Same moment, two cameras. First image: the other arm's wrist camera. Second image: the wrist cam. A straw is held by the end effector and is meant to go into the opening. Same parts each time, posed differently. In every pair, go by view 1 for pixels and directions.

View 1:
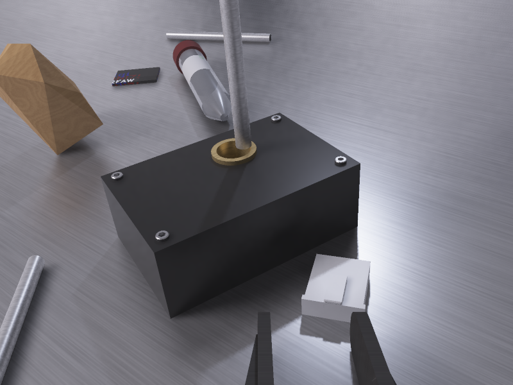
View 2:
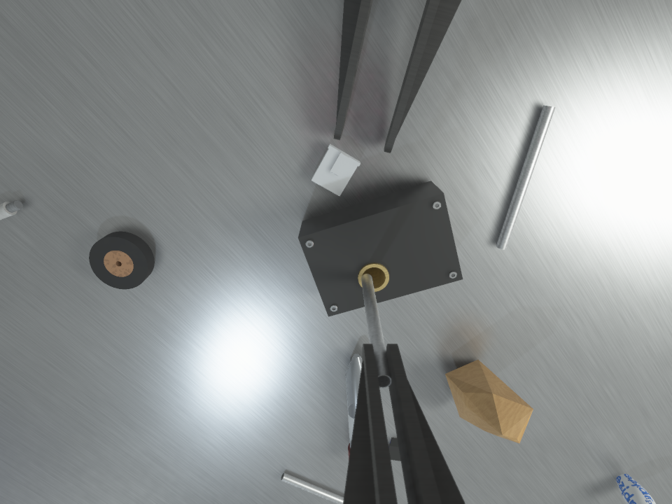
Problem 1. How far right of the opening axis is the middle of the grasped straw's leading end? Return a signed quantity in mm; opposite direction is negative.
4.4
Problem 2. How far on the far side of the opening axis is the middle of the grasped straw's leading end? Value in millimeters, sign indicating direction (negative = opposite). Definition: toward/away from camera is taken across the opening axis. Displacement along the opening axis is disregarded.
0.6
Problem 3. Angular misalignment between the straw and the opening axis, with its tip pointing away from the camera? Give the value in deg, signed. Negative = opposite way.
0

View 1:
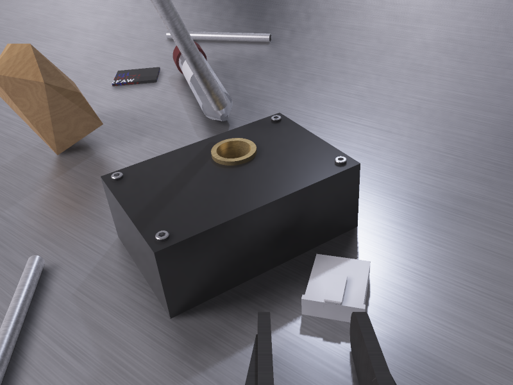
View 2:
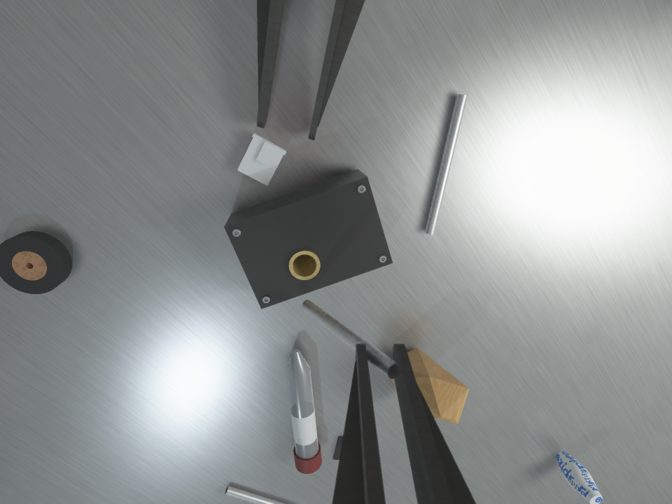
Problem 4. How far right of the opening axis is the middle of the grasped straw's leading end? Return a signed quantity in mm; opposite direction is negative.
-3.3
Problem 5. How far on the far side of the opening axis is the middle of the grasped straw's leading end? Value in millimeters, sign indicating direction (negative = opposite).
21.3
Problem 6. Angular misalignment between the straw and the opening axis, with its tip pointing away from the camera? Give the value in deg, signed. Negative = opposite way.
11

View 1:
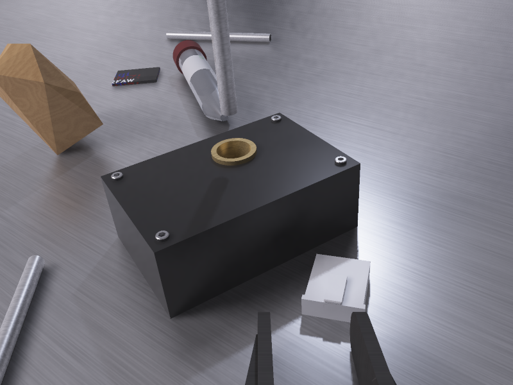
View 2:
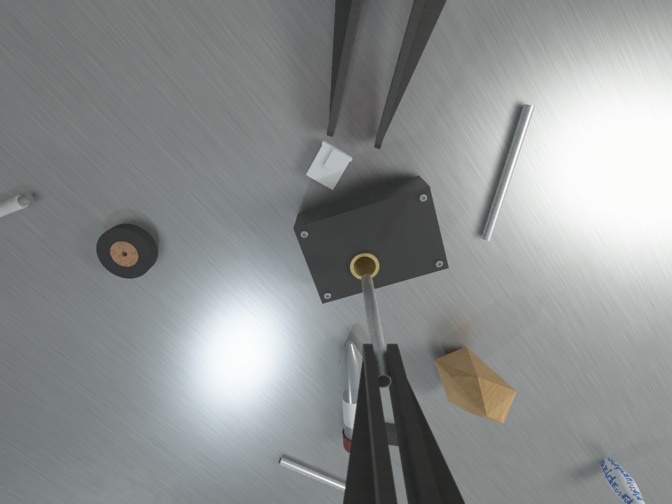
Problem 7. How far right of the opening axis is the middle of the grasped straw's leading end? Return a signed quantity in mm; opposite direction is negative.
0.0
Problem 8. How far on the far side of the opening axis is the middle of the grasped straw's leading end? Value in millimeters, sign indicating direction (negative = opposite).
0.0
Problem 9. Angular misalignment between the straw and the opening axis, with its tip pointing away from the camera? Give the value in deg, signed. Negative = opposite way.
0

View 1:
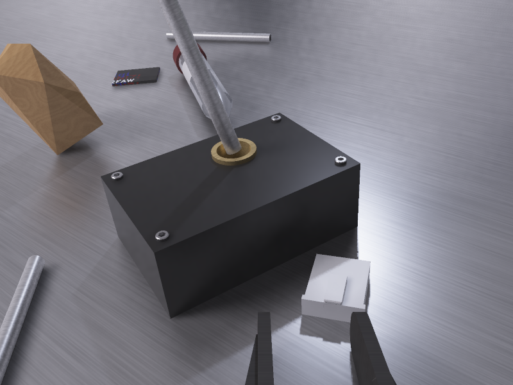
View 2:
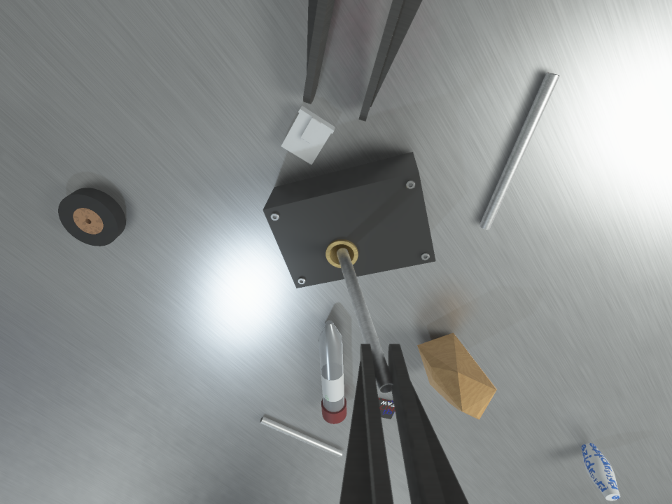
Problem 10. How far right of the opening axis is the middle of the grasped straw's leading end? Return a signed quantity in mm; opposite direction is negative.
0.1
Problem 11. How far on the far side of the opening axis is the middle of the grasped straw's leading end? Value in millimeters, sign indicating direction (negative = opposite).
-2.2
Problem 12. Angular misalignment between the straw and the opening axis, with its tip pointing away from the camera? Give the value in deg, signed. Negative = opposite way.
-3

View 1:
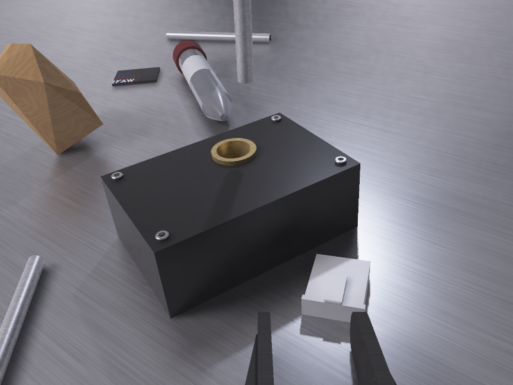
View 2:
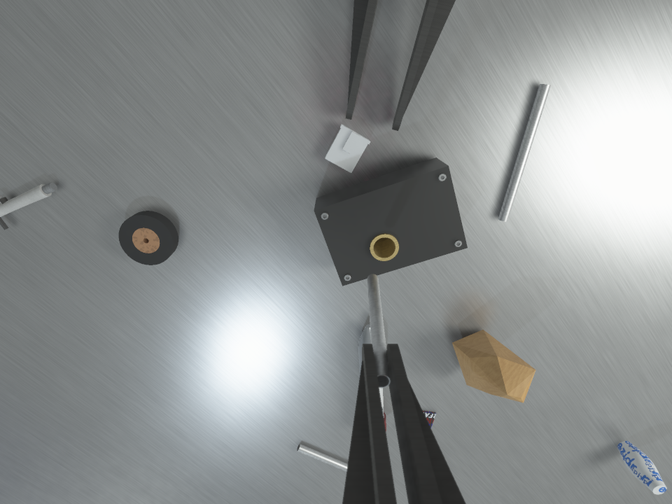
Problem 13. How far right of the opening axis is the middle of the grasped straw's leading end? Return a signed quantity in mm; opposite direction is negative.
8.0
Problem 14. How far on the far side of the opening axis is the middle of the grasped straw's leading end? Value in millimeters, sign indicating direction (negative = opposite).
11.7
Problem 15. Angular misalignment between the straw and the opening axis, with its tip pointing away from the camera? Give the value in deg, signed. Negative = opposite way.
-1
